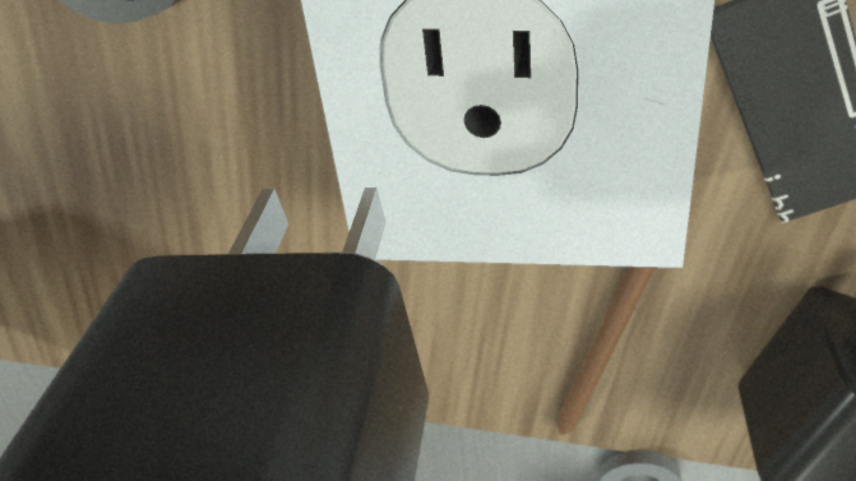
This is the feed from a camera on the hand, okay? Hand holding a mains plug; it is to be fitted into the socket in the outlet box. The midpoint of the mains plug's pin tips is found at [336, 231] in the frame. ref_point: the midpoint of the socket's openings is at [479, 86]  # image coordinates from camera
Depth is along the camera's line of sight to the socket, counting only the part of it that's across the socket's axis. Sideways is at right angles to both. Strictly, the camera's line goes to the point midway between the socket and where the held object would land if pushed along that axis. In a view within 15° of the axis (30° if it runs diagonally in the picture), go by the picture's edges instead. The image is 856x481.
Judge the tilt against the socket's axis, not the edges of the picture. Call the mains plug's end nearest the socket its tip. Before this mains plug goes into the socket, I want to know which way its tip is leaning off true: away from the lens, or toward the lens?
Toward the lens
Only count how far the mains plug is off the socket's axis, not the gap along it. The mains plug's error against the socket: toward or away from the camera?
Away
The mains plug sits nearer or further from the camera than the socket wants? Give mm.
Further, 20.0 mm.
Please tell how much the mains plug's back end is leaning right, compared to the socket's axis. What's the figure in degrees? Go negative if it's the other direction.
+7
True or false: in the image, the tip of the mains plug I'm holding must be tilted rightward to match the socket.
True
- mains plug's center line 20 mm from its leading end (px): [285, 367]
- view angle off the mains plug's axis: 50°
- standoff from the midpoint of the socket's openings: 17.7 mm
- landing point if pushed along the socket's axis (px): [376, 161]
